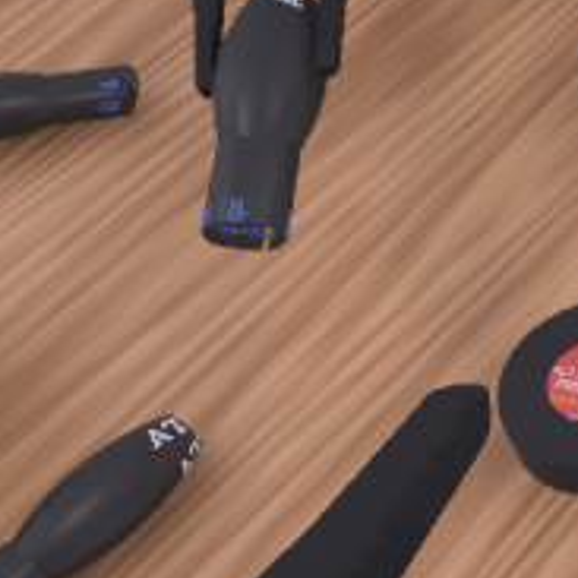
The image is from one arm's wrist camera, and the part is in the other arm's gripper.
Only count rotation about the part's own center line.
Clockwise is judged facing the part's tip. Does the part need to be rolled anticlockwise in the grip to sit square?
yes
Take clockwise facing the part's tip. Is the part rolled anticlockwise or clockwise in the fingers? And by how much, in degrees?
clockwise, 24 degrees
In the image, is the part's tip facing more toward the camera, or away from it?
toward
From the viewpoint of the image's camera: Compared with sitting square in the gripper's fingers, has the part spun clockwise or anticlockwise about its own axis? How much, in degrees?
clockwise, 24 degrees
